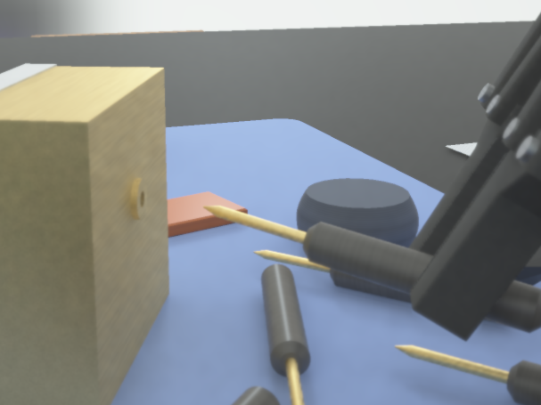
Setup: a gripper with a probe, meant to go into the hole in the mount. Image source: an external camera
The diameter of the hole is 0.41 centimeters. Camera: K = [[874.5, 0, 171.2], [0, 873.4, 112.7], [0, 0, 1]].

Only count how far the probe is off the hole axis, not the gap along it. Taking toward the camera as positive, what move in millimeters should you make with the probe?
3.3 mm
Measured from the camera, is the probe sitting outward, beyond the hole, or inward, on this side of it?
Outward
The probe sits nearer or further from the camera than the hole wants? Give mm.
Further, 3.3 mm.
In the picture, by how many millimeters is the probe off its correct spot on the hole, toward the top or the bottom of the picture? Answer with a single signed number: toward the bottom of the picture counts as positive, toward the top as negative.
+1.2 mm
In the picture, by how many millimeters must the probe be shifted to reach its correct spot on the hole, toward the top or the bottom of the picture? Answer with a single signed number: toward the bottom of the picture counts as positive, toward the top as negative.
-1.2 mm
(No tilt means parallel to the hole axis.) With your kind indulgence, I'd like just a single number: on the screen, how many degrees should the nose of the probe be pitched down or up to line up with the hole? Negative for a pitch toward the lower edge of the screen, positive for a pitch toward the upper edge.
-14°
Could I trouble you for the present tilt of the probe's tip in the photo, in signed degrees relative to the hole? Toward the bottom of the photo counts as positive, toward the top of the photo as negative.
-14°
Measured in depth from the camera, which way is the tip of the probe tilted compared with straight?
Away from the camera
